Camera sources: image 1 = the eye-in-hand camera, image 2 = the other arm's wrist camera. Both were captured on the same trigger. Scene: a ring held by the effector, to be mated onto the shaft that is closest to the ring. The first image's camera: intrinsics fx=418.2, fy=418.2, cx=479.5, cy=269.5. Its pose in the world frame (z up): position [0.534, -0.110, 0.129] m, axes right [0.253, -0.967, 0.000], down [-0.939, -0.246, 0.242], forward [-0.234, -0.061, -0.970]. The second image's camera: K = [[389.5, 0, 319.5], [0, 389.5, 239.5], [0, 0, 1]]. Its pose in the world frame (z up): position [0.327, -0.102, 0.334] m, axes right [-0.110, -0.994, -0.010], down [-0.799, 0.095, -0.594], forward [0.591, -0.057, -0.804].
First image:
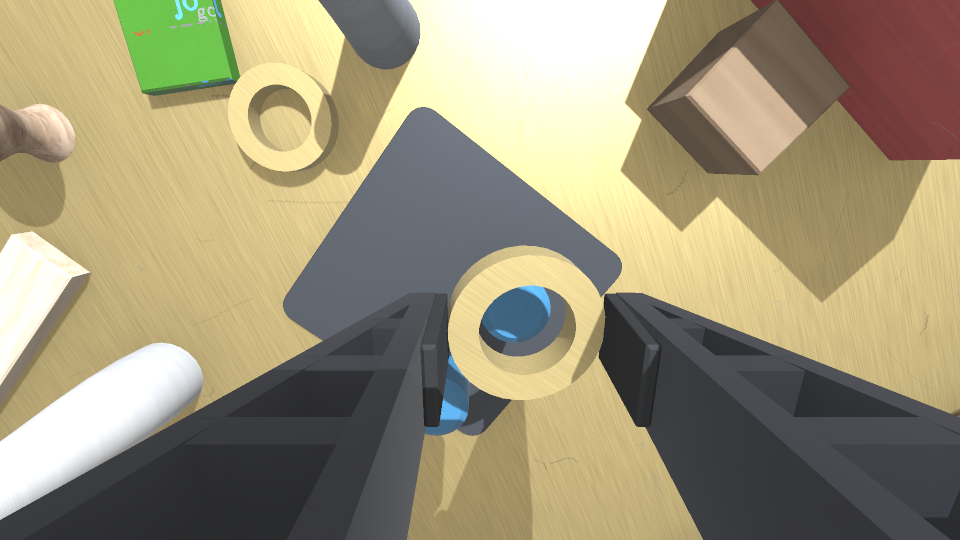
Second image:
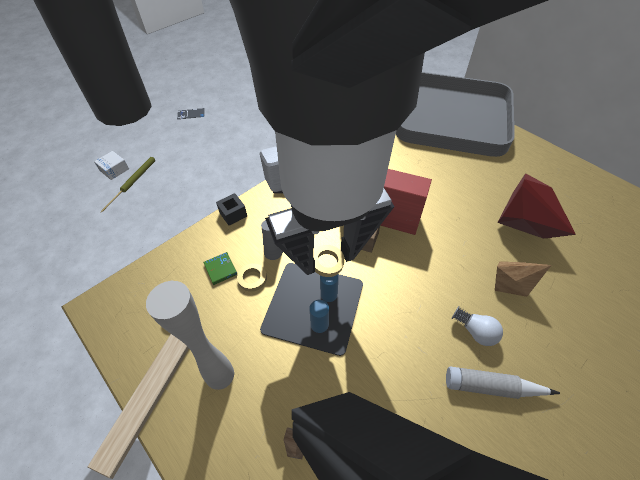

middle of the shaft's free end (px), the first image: (515, 312)
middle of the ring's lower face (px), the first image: (521, 316)
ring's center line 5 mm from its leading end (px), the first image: (526, 327)
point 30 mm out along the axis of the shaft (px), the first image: (531, 376)
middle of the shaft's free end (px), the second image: (329, 275)
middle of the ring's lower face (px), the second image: (327, 262)
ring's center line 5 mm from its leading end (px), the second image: (327, 259)
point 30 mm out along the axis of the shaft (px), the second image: (329, 256)
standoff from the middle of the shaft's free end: 15 mm
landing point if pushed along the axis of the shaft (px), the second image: (327, 271)
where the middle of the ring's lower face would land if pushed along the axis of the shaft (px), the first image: (514, 293)

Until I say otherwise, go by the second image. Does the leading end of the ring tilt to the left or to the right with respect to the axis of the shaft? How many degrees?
6.3° left

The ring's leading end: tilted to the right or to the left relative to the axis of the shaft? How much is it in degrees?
6.3° left

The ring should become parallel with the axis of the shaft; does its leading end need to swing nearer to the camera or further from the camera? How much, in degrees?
1.8° nearer

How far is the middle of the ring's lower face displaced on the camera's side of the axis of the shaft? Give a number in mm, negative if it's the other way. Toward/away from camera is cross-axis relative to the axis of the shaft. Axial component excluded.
-4

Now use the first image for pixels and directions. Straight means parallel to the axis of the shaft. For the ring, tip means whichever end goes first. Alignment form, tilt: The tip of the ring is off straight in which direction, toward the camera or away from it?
The tip is off straight by 5.2° toward the camera.

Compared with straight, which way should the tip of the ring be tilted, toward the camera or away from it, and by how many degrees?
Away from the camera, 5.2°
